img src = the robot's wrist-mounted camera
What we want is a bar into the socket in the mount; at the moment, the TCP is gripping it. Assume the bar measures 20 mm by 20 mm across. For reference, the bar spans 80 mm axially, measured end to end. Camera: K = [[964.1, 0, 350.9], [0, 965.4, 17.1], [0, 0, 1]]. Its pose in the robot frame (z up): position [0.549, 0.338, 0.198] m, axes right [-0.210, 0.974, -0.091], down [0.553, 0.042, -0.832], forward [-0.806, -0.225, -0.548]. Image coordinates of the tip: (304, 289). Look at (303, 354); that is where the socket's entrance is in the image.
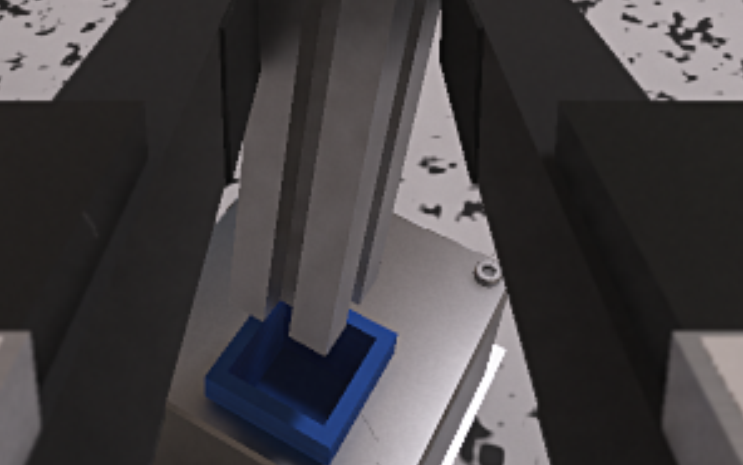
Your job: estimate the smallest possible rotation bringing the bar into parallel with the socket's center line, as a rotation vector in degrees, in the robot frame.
[3, 3, -1]

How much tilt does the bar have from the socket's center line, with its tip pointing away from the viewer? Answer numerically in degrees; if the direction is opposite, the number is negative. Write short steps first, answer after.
Tip at (304, 289)
50 mm back along its center line: (339, 83)
If it were straight, that would be at (318, 88)
The difference has a component of 7.9 px away from the viewer
At about 4.46 px/mm, that's 7.9 / 4.46 = 1.8 mm
Its tail end leans asin(1.8 / 50) = 2° that way, so its tip points toward the viewer
=> -2

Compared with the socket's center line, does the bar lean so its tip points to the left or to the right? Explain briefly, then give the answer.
Tip at (304, 289)
50 mm back along its center line: (339, 83)
If it were straight, that would be at (318, 88)
The difference has a component of 19.7 px to the right
At about 6.58 px/mm, that's 19.7 / 6.58 = 3.0 mm
Its tail end leans asin(3.0 / 50) = 3° that way, so its tip points to the left
=> left

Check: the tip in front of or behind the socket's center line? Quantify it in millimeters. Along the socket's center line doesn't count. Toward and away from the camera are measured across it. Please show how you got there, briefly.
Tip at (304, 289), socket at (303, 354)
Gap along the axis ≈ 16.4 mm
Pushed straight in, it lands at (301, 341)
Its miss has a component of 13.0 px away from the viewer
Scale that way ≈ 4.63 px/mm
Offset = 13.0 / 4.63 = 2.8 mm
=> behind, 2.8 mm

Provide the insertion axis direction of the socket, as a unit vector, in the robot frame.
[-0.05, -0.18, -0.98]

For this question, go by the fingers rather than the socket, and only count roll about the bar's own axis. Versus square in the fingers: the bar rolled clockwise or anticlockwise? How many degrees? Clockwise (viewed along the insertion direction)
clockwise, 28°

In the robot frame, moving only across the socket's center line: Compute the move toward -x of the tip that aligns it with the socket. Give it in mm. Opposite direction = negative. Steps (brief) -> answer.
Move to the right ≈ 0.7 mm, along [-0.19, 0.97, -0.16]
Move away from the viewer ≈ -2.8 mm, along [-0.98, -0.18, 0.08]
x: 0.7 × -0.19 + -2.8 × -0.98 = 2.6 mm
=> -2.6

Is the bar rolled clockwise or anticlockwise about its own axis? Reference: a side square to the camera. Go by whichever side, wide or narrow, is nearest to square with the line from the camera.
clockwise

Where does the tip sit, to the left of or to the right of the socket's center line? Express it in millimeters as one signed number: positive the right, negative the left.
-0.7

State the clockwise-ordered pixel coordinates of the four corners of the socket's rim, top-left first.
(285, 291), (377, 338), (324, 426), (227, 371)

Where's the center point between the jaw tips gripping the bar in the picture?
(351, 3)

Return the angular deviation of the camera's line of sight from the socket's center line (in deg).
32°
